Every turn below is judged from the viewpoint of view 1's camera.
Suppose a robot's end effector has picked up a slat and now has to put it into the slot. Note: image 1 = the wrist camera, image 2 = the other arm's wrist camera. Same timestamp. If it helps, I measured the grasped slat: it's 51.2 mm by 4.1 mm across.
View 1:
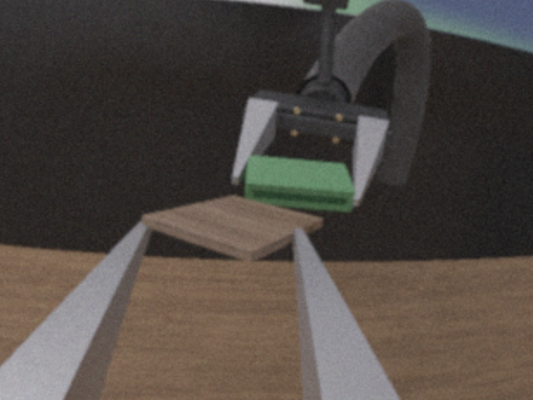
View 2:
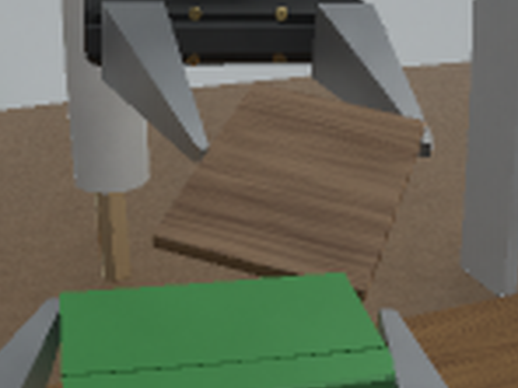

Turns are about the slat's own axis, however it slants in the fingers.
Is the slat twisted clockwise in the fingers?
yes

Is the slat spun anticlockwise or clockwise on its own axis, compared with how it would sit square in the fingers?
clockwise
